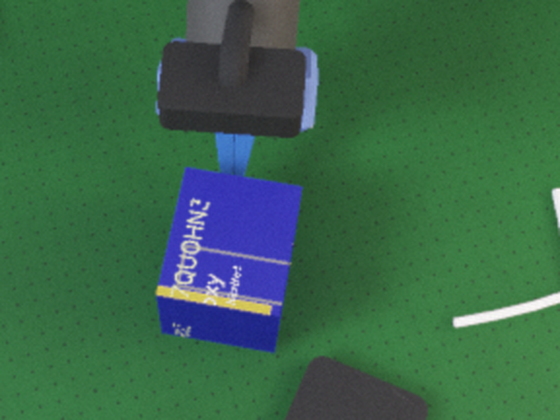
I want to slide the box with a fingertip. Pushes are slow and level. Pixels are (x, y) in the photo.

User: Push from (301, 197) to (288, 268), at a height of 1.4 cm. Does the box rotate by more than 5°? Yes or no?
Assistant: Yes
